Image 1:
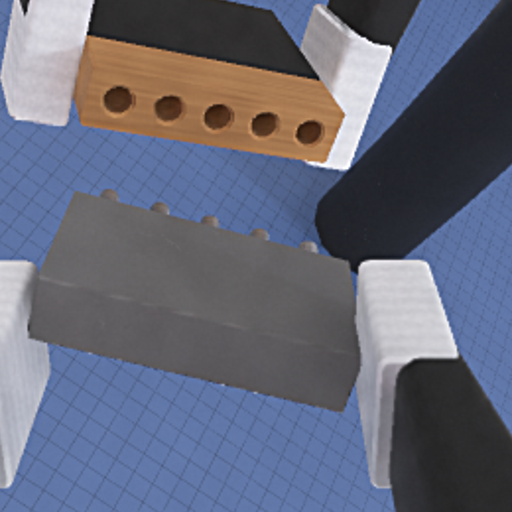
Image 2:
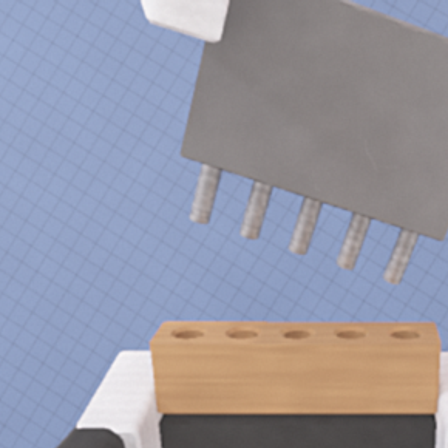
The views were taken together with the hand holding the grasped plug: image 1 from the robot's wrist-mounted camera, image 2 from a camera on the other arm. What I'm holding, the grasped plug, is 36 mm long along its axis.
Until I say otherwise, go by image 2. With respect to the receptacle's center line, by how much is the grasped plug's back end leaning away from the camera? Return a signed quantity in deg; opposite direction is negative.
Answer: -7

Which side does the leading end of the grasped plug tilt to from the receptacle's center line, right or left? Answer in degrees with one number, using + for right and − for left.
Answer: -18

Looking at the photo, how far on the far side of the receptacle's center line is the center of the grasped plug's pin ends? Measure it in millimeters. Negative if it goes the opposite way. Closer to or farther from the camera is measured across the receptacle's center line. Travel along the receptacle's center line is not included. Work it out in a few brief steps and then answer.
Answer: Image 2: leading end at (297, 250), receptacle at (297, 332)
Image 1: leading end at (209, 224), receptacle at (218, 118)
Let g be the gap along the axis, d the offset away from image 2's camera, and s the offset to the right in image 2
s ≈ 0.4 mm
In image 2 it looks 13.1 mm out along the axis: 0.94 g + 0.34 d = 13.1
In image 1 it looks -8.5 mm across the axis (right is positive): -0.59 d - 0.81 s = -8.5
Solving: g = 8.9 mm, d = 13.9 mm
Final answer: 13.9

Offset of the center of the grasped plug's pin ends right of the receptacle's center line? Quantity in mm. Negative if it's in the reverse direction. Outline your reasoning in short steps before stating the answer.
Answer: Leading end at (297, 250), receptacle at (297, 332)
Gap along the axis ≈ 8.9 mm
Pushed straight in, it lands at (299, 303)
Its miss has a component of 2.5 px right
Scale that way ≈ 6.42 px/mm
Offset = 2.5 / 6.42 = 0.4 mm
Final answer: 0.4

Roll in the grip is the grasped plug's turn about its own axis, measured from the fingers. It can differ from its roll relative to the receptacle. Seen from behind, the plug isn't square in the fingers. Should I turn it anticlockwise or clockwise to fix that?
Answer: anticlockwise

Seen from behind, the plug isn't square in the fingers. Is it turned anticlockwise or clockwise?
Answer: clockwise
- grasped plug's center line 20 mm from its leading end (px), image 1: (203, 284)
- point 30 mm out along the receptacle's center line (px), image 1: (272, 228)
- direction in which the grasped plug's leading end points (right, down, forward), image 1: [0.01, -0.47, 0.88]
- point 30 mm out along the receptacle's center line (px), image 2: (291, 119)
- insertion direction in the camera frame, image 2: [0.00, 0.92, 0.40]
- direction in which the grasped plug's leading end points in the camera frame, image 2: [-0.32, 0.83, 0.46]
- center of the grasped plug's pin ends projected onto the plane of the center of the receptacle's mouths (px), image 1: (196, 193)

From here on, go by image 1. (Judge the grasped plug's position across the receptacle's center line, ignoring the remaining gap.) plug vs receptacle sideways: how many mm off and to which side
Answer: 8.0 mm, left

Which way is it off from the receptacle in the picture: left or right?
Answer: Left

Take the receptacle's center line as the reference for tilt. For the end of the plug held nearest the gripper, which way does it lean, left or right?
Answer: left

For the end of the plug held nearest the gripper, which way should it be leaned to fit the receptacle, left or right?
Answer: right
